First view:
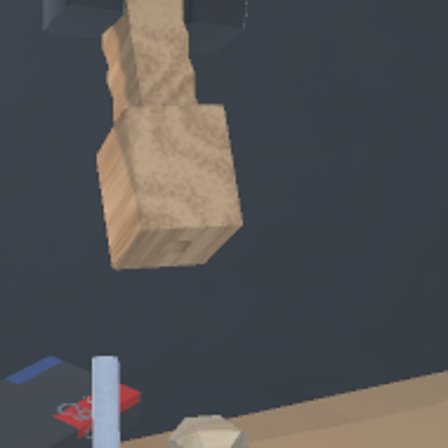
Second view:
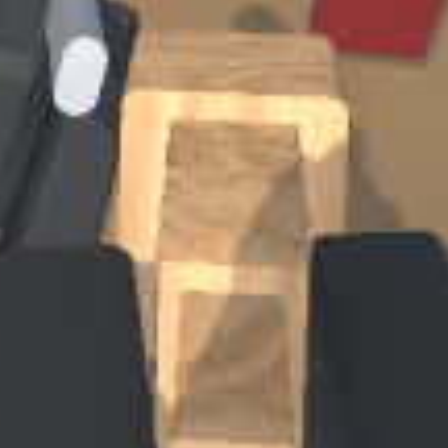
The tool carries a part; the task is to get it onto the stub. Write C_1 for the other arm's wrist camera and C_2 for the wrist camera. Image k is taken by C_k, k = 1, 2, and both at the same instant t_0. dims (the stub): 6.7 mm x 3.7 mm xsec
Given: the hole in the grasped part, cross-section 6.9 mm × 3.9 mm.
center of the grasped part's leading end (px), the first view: x=175, y=248
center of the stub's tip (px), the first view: x=105, y=361
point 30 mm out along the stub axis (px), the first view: x=101, y=157
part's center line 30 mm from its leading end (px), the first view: x=145, y=53
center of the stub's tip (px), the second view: x=80, y=76
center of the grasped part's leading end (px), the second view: x=231, y=149
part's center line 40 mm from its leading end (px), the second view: x=230, y=363
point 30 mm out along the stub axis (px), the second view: x=99, y=204
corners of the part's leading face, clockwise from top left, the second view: x=135, y=26, x=335, y=35, x=327, y=272, x=128, y=261
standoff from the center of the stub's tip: 17 mm
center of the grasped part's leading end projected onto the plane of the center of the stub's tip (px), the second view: x=207, y=82
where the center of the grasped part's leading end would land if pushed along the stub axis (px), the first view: x=178, y=363

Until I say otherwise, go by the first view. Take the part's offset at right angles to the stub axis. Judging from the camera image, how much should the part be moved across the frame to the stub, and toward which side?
10 mm toward the left

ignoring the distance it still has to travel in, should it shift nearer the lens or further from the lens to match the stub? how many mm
nearer the lens, 3 mm

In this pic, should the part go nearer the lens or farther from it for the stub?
Nearer

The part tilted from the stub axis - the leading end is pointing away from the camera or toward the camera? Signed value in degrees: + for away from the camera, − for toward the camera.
0.2

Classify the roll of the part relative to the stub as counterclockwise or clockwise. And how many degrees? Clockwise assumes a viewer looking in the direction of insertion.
counterclockwise, 13.8°

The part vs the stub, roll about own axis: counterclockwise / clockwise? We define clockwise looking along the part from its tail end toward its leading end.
counterclockwise

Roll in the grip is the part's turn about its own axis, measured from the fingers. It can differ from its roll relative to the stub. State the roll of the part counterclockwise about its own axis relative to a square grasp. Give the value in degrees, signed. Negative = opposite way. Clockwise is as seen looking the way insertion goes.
-3.6
